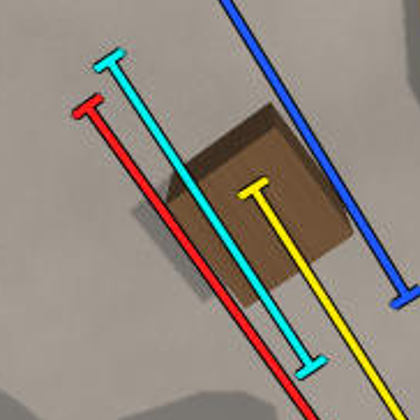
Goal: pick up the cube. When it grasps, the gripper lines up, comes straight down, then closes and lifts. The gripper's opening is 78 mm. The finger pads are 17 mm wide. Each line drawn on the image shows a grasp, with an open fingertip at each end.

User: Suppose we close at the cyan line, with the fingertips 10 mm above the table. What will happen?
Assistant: It's held firmly, and lifts cleanly.
